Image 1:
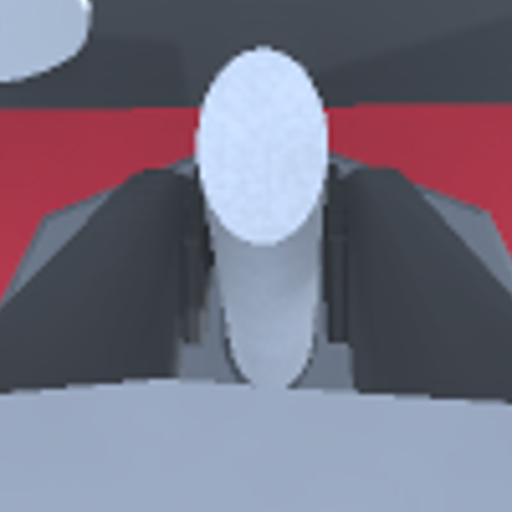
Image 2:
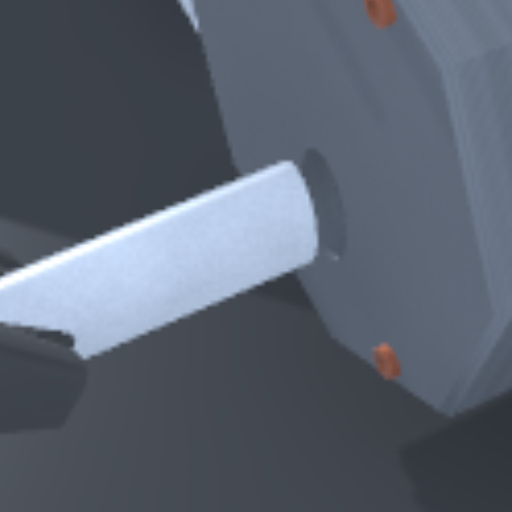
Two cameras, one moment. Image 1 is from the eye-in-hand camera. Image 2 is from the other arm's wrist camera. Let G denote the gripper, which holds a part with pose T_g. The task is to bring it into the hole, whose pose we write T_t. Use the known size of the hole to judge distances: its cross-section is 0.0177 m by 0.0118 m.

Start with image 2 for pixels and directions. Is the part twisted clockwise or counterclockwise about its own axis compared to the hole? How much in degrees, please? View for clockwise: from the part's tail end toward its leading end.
0°

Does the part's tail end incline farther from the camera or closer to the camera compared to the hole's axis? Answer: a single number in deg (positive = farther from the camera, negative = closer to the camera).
0

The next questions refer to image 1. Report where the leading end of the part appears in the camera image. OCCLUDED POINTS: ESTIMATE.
(271, 321)

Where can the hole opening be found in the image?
(269, 325)

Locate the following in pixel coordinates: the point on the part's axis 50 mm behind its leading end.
(265, 198)

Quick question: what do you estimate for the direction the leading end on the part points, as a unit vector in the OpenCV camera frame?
[0.01, 0.49, 0.87]

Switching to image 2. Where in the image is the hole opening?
(323, 204)

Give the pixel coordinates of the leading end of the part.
(297, 212)

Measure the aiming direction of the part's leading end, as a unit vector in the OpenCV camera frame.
[0.83, -0.37, 0.42]

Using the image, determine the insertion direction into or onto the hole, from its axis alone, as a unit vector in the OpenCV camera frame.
[0.83, -0.37, 0.42]

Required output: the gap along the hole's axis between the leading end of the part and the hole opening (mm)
4 mm

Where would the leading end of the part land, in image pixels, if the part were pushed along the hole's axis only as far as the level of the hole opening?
(322, 201)

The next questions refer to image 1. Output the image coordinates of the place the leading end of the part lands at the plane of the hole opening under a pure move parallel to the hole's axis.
(271, 328)

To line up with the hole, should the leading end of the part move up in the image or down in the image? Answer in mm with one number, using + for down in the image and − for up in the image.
0
